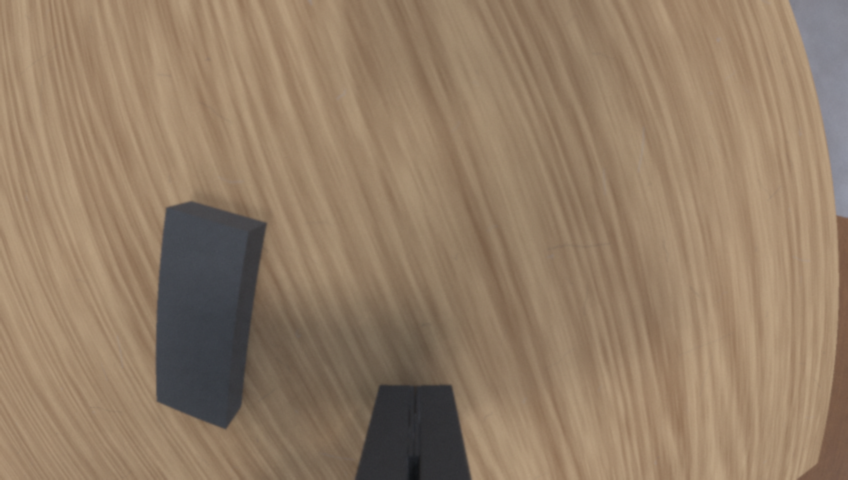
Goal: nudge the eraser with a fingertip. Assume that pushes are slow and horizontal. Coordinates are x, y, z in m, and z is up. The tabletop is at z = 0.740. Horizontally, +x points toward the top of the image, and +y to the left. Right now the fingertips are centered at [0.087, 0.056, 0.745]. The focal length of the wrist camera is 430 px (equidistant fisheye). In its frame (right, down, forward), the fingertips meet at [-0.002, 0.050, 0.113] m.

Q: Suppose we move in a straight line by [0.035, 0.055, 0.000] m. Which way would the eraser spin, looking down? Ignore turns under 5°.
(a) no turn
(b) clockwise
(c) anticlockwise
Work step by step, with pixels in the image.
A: The push goes from [416, 417] to [212, 295].
In the image, it goes mostly left.
The center of mass is at [203, 319].
The push's line passes above the center of mass.
Pushing left, above the center of mass, turns it counterclockwise.
Answer: c
